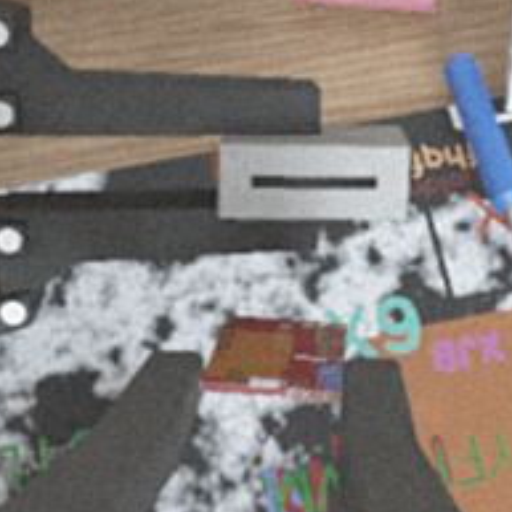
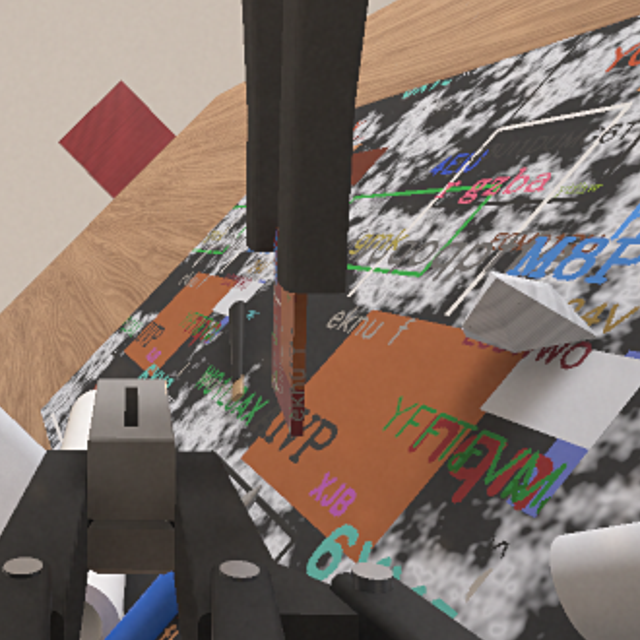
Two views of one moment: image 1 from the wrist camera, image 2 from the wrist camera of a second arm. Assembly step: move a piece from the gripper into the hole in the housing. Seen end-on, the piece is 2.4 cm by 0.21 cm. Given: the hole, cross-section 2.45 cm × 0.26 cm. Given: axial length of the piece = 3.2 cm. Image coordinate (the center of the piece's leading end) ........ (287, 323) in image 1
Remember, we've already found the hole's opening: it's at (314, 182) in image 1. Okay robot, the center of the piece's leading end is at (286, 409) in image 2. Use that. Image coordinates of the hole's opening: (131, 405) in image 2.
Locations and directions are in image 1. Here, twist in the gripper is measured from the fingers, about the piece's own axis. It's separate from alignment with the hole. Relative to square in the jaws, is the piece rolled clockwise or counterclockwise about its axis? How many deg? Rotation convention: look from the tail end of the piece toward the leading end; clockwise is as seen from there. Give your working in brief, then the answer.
Across its leading end, its midline runs from (227, 318) to (347, 328)
Square in the fingers, that would run from (227, 321) to (347, 325)
So it's rolled about 3° clockwise
So: 3° clockwise
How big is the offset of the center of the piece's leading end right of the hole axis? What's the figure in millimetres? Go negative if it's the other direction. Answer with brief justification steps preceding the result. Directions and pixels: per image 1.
Leading end at (287, 323), hole at (314, 182)
Gap along the axis ≈ 1.0 mm
Pushed straight in, it lands at (287, 321)
Its miss has a component of 28.1 px left
Scale that way ≈ 5.09 px/mm
Offset = 28.1 / 5.09 = 5.5 mm
So: -5.5
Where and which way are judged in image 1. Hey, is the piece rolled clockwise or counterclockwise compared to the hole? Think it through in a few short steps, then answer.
Across its leading end, its midline runs from (227, 318) to (347, 328)
Matched to the hole, that would run from (227, 321) to (347, 325)
So it's rolled about 3° clockwise
So: Clockwise
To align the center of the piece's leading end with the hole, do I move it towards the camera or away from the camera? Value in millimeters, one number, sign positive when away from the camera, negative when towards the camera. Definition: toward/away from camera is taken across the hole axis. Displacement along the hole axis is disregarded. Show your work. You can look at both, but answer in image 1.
Image 1: leading end at (287, 323), hole at (314, 182)
Image 2: leading end at (286, 409), hole at (131, 405)
Let g be the gap along the axis, d the offset away from image 1's camera, and s the offset to the right in image 1
s ≈ -5.5 mm
In image 1 it looks 27.6 mm out along the axis: 0.23 g + 0.97 d + 0.06 s = 27.6
In image 2 it looks -0.5 mm out along the axis: 0.95 g + 0.01 d + 0.3 s = -0.5
Solving: g = 0.9 mm, d = 28.6 mm
So: -28.6
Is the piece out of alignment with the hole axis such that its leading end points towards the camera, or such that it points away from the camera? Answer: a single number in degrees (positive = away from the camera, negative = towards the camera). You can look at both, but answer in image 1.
0
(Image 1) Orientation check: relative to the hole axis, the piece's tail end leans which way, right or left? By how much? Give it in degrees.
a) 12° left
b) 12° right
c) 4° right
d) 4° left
d
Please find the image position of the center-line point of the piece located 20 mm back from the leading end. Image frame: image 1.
(277, 363)
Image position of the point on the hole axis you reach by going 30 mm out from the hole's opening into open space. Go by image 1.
(316, 224)
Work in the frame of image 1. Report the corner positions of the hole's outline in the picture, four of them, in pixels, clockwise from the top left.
(250, 175), (377, 176), (377, 190), (250, 188)
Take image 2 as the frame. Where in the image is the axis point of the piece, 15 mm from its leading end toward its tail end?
(288, 330)
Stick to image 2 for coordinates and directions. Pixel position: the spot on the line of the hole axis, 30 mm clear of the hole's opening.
(132, 249)
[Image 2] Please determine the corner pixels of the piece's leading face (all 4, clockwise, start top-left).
(271, 385), (282, 386), (303, 436), (291, 436)
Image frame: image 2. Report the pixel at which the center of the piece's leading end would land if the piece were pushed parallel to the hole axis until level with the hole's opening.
(286, 414)
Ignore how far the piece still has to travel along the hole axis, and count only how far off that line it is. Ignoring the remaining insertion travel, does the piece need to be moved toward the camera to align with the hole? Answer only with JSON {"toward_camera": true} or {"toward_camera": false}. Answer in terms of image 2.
{"toward_camera": false}
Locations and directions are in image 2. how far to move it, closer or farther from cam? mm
farther, 2.0 mm
